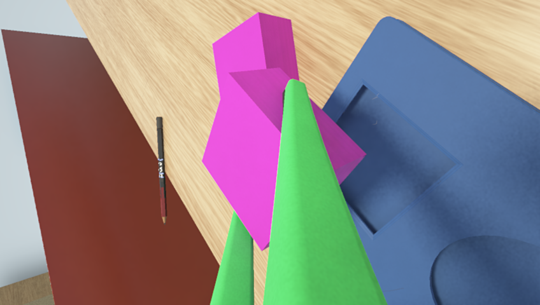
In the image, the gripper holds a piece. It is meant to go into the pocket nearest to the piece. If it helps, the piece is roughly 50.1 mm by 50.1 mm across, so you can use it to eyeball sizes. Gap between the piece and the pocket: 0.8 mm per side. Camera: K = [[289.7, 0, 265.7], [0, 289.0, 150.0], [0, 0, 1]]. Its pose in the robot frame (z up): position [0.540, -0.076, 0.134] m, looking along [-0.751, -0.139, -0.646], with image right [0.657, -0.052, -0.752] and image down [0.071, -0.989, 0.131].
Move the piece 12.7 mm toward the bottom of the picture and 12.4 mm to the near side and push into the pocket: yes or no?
No. Swing the piece's back end 6° toward the top of the picture and 2° to the near side, pivoting on its leading end. Then make that move, and push it straight in.
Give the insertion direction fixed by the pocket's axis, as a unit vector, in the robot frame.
[0.00, 0.00, -1.00]
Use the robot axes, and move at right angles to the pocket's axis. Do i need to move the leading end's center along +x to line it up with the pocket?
yes
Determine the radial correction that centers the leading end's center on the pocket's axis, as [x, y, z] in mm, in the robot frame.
[15.4, -8.9, 0.0]
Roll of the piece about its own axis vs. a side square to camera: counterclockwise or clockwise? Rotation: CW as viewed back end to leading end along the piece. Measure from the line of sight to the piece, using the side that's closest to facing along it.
counterclockwise
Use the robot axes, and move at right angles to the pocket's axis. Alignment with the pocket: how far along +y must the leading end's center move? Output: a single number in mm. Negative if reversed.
-8.9
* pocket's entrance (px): (367, 161)
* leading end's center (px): (292, 150)
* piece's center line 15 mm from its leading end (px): (266, 159)
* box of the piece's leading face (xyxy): [244, 67, 366, 225]
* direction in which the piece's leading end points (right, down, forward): [0.75, -0.25, 0.62]
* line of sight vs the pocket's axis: 32°
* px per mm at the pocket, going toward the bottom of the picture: 2.1
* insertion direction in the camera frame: [0.75, -0.13, 0.65]
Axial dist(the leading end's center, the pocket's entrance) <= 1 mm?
no
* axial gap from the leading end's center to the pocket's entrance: 35.0 mm
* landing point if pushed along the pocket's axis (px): (339, 141)
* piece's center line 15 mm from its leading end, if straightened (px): (266, 155)
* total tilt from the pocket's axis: 7°
